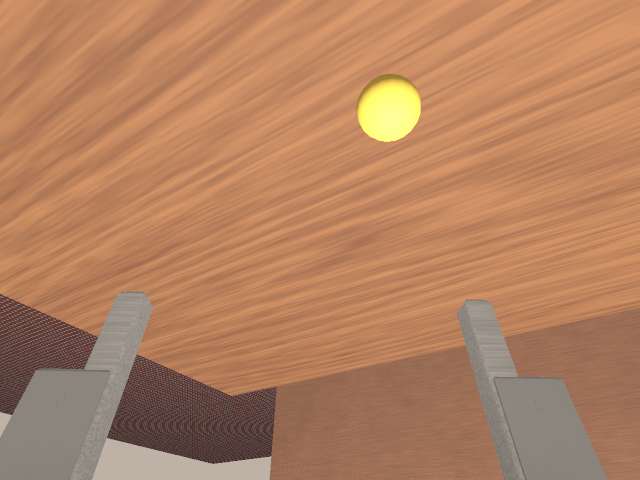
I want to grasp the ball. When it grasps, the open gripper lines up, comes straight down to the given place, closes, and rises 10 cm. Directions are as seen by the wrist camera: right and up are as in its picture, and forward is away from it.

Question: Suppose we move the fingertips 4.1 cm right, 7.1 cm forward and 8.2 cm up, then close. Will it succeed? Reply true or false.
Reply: false

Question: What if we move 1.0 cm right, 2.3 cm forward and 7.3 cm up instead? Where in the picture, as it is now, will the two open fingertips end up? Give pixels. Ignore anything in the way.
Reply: (205, 97) and (462, 107)

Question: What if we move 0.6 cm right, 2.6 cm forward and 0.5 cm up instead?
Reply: (198, 273) and (450, 280)

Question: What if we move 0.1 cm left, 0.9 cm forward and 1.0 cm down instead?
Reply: (160, 322) and (445, 328)

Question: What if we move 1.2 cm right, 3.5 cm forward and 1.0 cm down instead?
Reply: (219, 306) and (454, 311)
